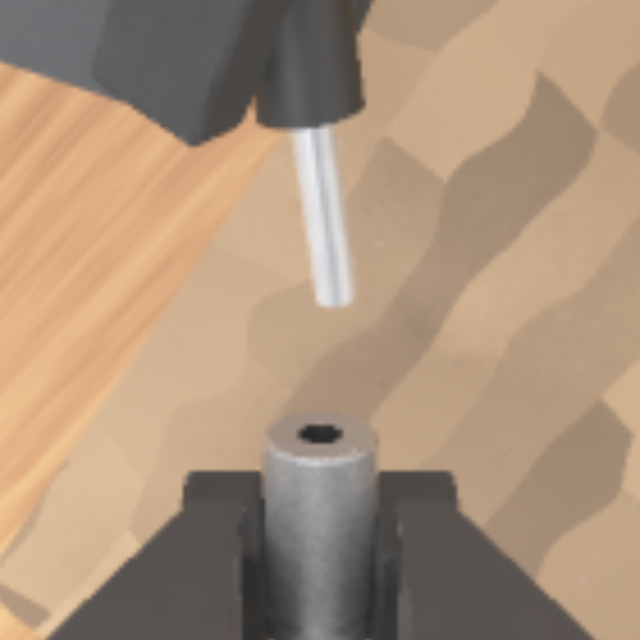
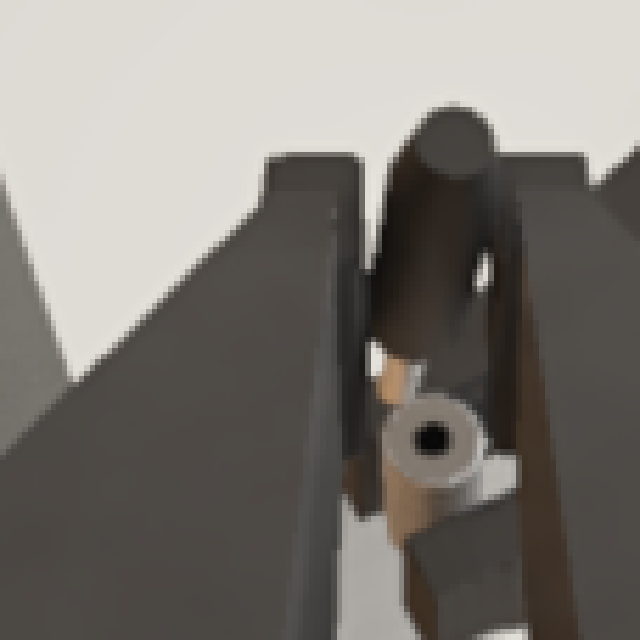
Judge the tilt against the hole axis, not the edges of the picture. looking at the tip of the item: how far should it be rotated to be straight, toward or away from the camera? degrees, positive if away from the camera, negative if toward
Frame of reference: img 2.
-6°

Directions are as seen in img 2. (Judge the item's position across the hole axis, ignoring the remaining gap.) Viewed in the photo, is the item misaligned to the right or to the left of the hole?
Left

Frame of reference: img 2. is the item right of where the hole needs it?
no

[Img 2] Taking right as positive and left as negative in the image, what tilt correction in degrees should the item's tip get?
6°
